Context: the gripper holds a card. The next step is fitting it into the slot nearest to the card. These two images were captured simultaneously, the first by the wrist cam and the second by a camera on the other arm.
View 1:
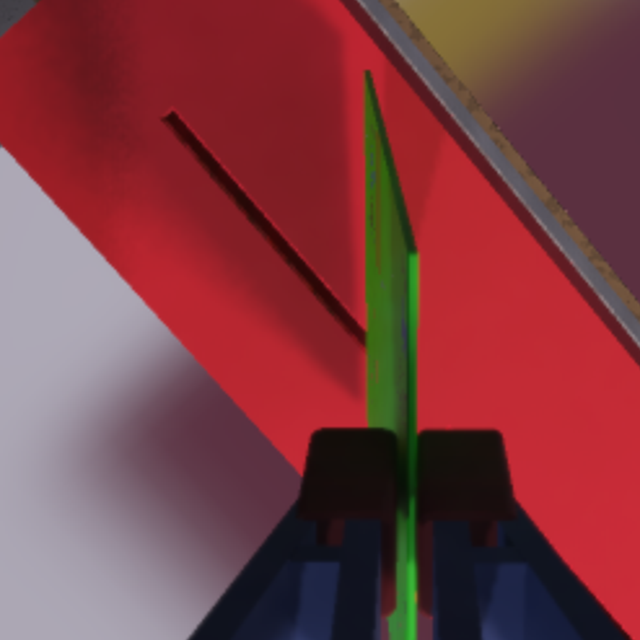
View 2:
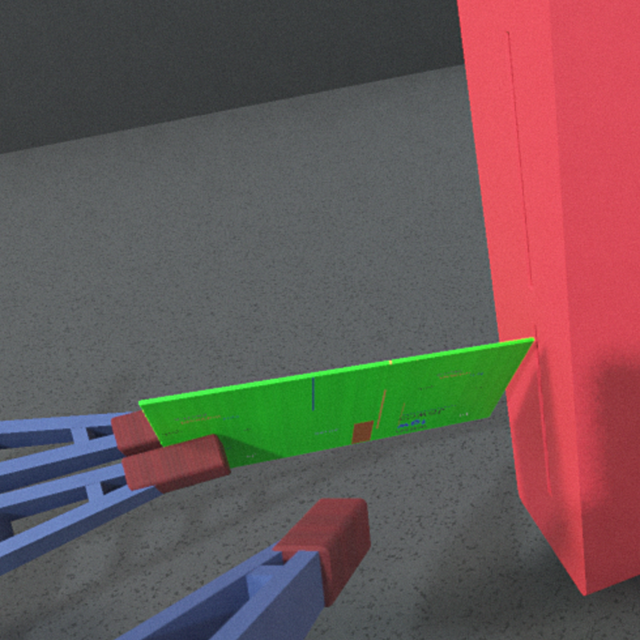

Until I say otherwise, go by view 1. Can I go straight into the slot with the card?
Not yet. Tilt the card's back end 4° left and 5° up in the image, pivoting on its leading end. Roll it 39° counterclockwise, as seen from its back end. Move the card 12 mm left and 1 mm down in the image. Then push it straight in.
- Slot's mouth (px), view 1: (289, 253)
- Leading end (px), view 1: (368, 252)
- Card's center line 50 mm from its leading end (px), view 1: (388, 384)
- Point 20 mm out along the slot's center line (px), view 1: (276, 286)
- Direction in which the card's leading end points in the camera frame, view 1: [-0.05, -0.36, 0.93]
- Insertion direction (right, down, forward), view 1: [0.02, -0.28, 0.96]
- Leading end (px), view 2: (509, 381)
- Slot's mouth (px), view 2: (542, 415)
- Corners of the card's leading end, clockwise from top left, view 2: (532, 339), (533, 342), (490, 415), (489, 412)
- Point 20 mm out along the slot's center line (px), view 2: (472, 436)
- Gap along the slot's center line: 5 mm
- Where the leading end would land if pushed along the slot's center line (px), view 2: (525, 377)
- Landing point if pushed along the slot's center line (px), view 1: (369, 244)

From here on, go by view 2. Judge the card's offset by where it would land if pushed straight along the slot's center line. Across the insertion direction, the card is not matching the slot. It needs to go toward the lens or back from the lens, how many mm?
Toward the lens, 5 mm.

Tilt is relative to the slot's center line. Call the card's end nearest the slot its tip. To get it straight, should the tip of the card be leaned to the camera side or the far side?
Lean it 3° to the camera side.

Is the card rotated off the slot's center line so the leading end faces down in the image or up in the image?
Down

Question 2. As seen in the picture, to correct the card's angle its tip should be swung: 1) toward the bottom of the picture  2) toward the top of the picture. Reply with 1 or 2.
2
